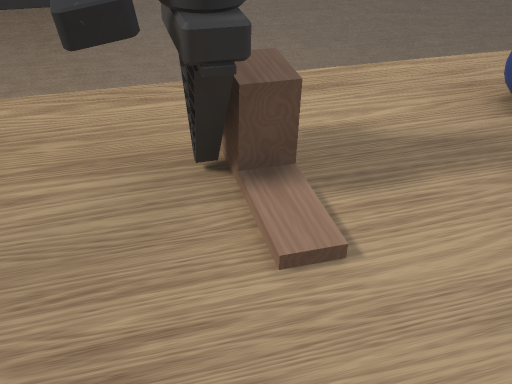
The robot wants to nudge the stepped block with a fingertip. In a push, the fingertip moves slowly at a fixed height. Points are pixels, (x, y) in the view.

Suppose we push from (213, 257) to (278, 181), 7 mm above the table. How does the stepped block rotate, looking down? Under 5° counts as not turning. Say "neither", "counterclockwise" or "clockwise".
counterclockwise
